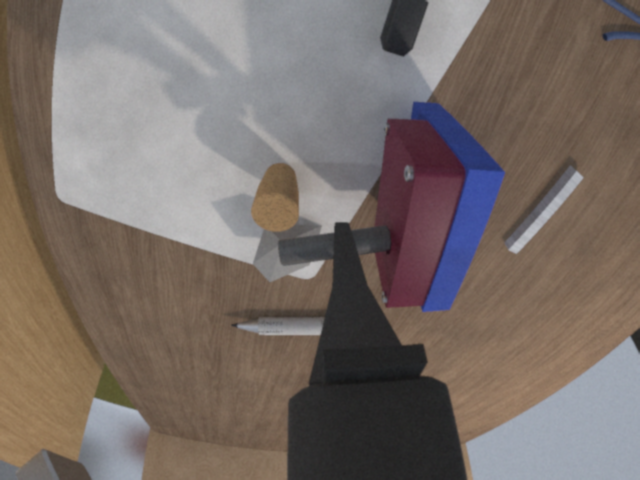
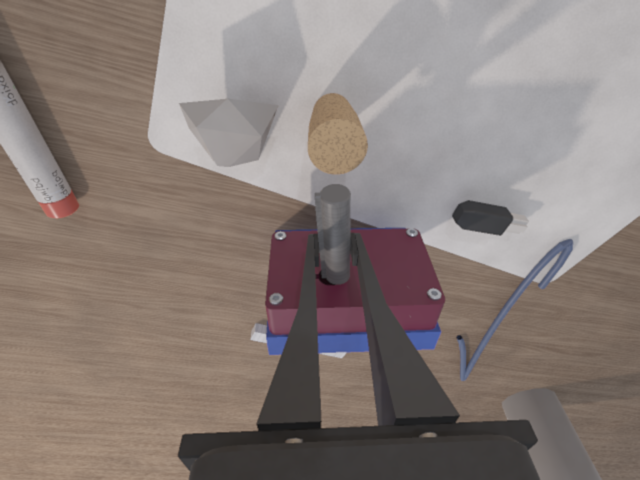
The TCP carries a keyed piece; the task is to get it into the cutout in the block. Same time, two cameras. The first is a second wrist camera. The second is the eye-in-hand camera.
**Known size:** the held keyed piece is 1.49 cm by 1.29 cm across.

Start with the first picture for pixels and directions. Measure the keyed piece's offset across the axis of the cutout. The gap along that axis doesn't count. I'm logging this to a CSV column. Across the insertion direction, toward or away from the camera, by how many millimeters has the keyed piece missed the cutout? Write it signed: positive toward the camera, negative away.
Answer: 2.8
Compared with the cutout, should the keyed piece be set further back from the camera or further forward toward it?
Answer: Further back
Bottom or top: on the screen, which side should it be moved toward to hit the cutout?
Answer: bottom
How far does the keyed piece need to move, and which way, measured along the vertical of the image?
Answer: 2.9 mm toward the bottom
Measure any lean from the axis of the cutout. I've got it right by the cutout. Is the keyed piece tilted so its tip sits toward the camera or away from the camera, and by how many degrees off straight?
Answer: Tip away from the camera, 2°
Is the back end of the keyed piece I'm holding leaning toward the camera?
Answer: Yes.
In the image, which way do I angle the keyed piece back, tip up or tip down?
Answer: Tip down
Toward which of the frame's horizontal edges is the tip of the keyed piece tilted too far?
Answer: Toward the top edge
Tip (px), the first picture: [387, 237]
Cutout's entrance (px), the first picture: [388, 242]
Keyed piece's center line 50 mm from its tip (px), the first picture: [293, 250]
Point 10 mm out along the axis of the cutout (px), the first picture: [370, 243]
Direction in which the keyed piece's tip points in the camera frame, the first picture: [0.99, -0.14, 0.08]
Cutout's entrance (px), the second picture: [330, 276]
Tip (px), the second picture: [337, 275]
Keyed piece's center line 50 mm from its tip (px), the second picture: [335, 205]
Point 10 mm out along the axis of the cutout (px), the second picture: [330, 263]
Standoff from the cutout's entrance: 0.9 mm
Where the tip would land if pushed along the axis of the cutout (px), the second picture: [337, 276]
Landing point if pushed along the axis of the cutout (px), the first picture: [389, 237]
